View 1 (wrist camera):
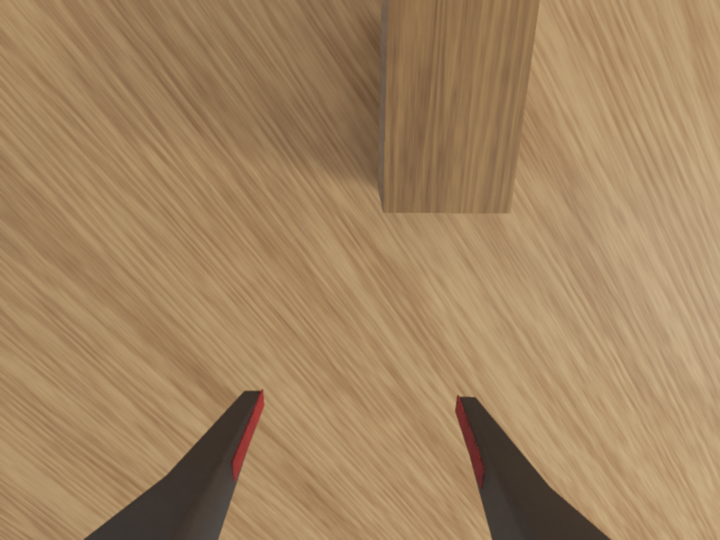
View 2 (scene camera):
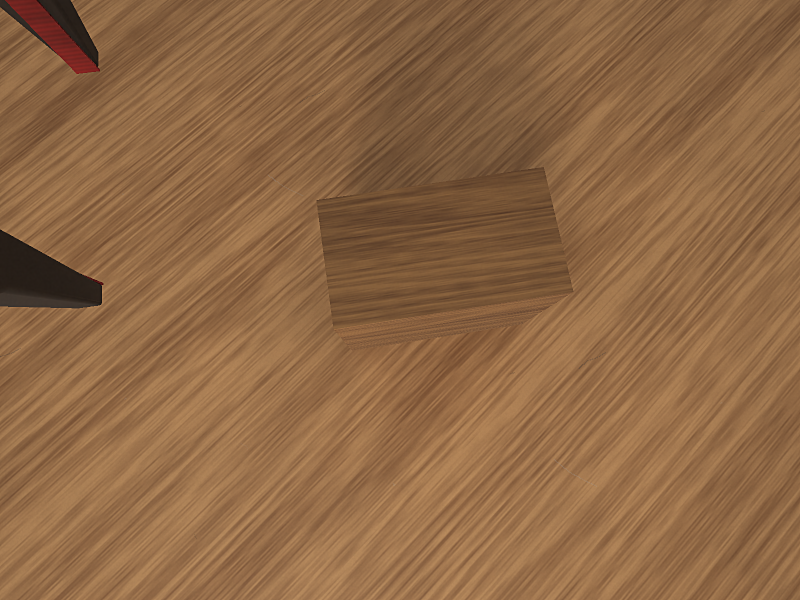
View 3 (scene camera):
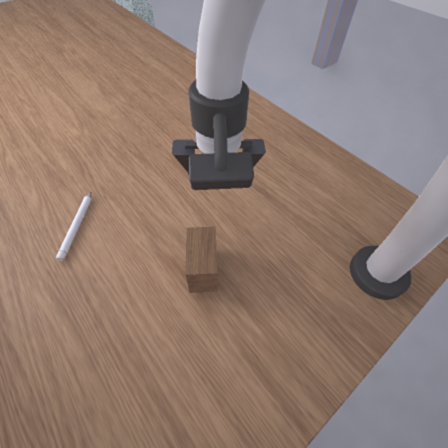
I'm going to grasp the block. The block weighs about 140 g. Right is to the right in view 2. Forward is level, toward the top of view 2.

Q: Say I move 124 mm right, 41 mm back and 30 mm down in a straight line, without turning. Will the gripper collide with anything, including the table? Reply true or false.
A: true
